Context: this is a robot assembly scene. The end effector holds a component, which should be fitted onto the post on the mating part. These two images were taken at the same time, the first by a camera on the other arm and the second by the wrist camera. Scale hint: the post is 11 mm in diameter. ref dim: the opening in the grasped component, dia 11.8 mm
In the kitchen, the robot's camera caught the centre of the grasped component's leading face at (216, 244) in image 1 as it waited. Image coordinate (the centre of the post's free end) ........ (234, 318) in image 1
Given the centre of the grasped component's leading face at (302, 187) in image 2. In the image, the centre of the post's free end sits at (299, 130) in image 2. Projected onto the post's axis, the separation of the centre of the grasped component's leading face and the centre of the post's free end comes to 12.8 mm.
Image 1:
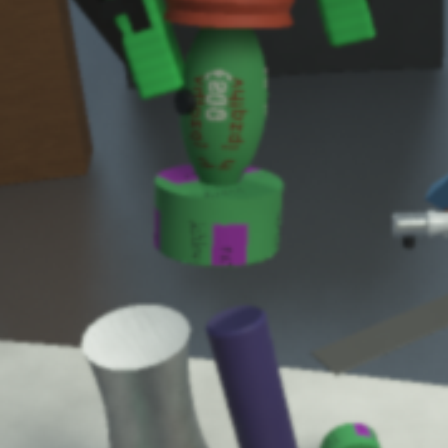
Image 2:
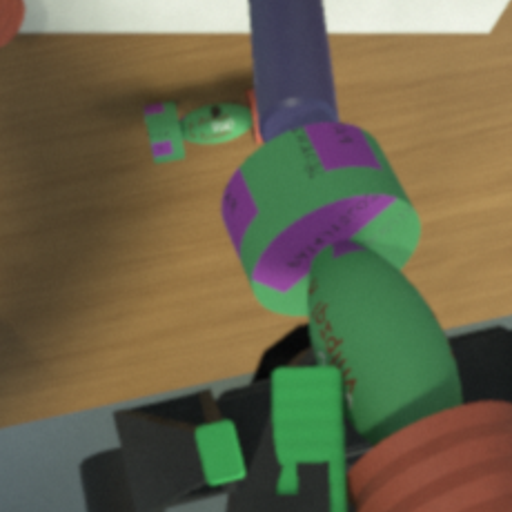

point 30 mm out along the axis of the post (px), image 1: (193, 160)
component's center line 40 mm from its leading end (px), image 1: (227, 18)
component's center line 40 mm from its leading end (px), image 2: (433, 458)
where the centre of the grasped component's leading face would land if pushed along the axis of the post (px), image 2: (294, 109)
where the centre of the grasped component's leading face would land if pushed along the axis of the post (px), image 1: (232, 309)
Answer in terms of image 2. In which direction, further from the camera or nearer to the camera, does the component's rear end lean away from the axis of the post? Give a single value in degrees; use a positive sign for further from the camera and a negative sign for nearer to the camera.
-1
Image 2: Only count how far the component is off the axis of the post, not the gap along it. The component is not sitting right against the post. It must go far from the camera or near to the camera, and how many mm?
Far from the camera, by 4.1 mm.
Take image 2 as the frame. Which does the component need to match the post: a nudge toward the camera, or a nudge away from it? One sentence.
It needs a nudge away from the camera.
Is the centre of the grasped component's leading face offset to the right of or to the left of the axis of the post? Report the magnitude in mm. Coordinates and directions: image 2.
left, 0.3 mm
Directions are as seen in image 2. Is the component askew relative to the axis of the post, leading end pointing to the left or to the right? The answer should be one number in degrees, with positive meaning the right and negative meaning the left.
-16
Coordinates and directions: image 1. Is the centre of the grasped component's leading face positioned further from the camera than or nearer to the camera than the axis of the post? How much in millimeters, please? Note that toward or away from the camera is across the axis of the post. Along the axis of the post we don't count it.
further, 4.1 mm
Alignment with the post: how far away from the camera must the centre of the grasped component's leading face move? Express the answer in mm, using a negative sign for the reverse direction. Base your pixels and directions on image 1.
-4.1
